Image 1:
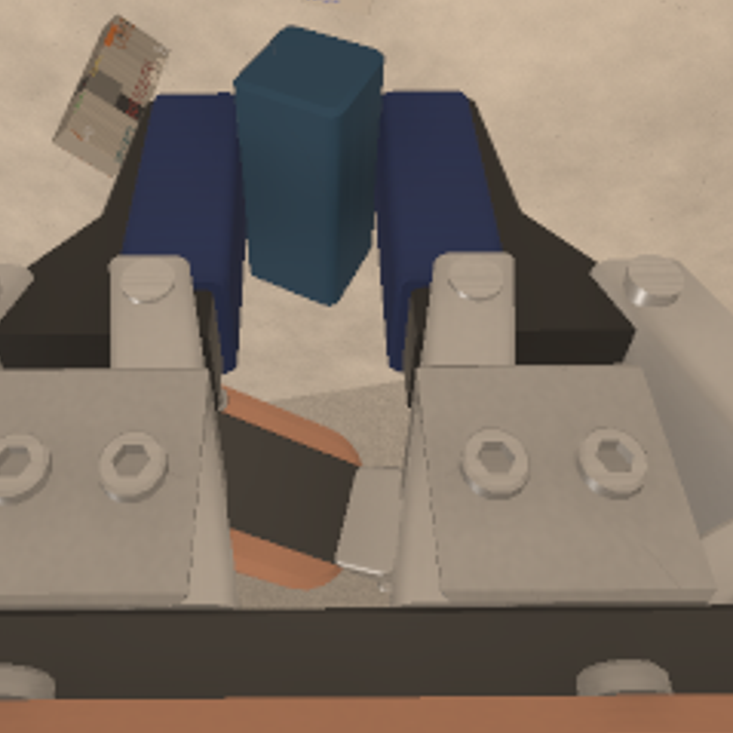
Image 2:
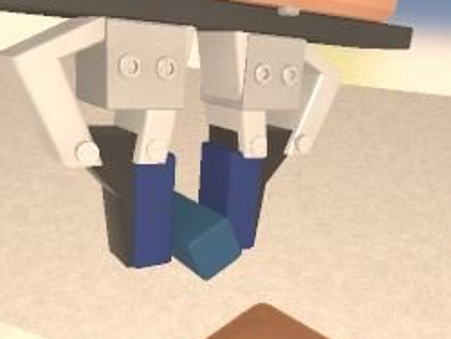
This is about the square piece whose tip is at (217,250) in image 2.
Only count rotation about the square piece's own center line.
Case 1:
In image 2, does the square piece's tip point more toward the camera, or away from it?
Toward
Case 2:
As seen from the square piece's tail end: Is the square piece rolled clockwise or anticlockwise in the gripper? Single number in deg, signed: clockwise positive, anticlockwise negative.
+28
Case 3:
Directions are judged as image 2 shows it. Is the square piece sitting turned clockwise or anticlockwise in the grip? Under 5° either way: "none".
Anticlockwise
